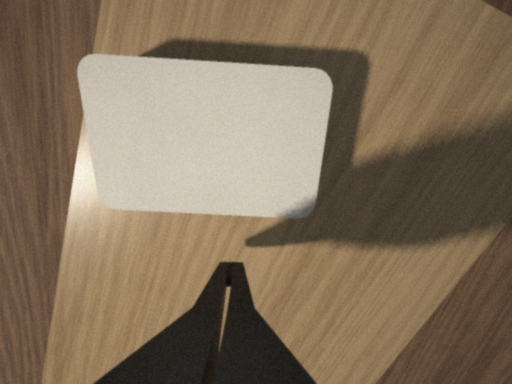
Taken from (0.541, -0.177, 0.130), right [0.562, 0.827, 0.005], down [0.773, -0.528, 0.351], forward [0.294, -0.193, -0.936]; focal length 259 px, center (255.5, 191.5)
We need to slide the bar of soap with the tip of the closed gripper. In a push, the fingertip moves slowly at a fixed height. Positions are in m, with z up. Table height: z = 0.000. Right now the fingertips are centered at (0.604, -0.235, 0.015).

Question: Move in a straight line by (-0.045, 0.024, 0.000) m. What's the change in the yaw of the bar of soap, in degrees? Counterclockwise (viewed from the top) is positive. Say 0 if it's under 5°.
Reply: 0
